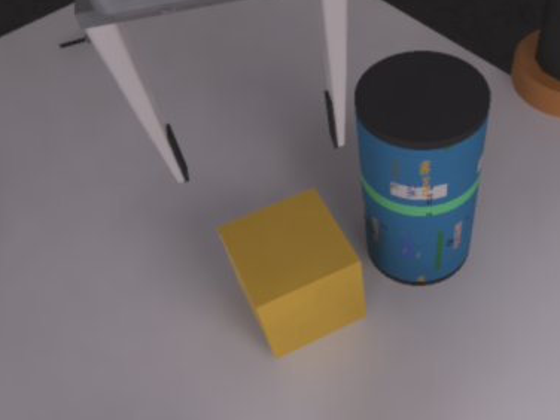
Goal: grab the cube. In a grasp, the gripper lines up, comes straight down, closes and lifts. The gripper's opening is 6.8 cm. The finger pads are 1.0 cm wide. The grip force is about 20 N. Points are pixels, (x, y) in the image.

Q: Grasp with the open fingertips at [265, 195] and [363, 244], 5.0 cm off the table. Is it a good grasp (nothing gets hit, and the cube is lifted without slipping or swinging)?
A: No
